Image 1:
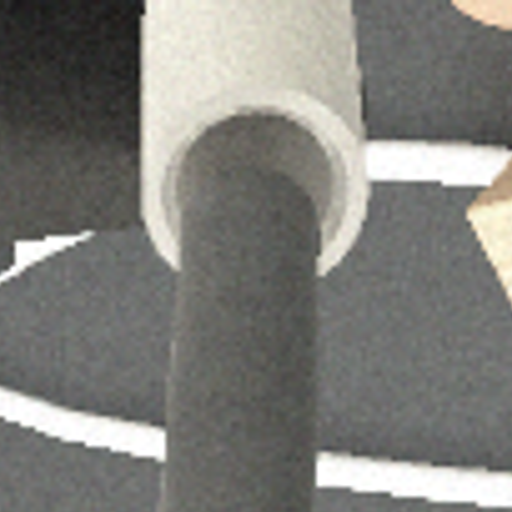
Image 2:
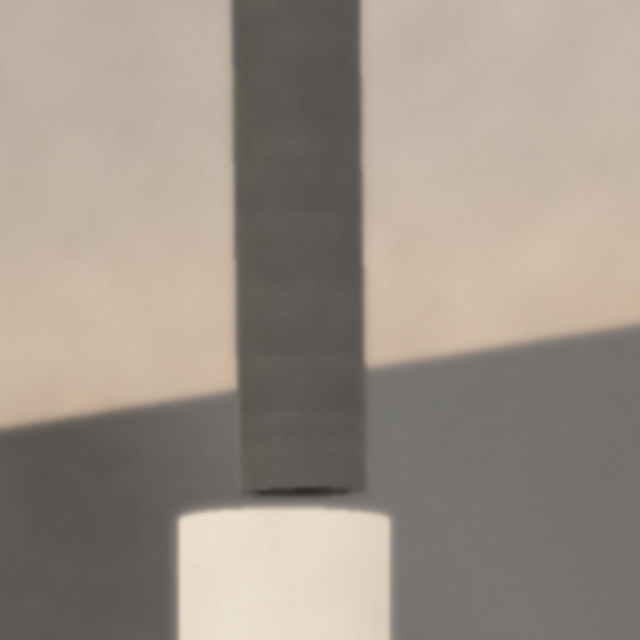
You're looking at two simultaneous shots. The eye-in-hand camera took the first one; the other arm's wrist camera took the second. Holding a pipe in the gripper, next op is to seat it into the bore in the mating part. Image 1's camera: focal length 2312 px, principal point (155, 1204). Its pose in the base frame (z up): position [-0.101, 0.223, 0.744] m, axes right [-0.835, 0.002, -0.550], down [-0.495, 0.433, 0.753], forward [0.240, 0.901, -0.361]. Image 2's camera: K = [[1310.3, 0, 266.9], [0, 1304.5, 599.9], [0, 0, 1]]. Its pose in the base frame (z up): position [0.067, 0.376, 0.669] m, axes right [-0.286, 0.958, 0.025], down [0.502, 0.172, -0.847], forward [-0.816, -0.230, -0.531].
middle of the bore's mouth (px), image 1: (255, 196)
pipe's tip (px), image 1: (250, 232)
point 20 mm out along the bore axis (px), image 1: (261, 348)
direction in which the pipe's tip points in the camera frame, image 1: [0.05, -0.80, 0.59]
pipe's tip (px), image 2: (302, 492)
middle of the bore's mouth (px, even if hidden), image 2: (284, 520)
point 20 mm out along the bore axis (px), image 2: (284, 284)
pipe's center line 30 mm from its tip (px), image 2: (297, 131)
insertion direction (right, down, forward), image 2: [0.00, 1.00, -0.05]
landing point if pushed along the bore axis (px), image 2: (302, 519)
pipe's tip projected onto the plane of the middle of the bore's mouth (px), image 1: (249, 215)
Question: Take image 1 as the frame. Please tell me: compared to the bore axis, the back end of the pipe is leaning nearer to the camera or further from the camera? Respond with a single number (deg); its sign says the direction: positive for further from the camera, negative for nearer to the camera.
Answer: 0
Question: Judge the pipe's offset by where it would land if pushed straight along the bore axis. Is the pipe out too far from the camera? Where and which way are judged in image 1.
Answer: Yes
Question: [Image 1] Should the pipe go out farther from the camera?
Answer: No
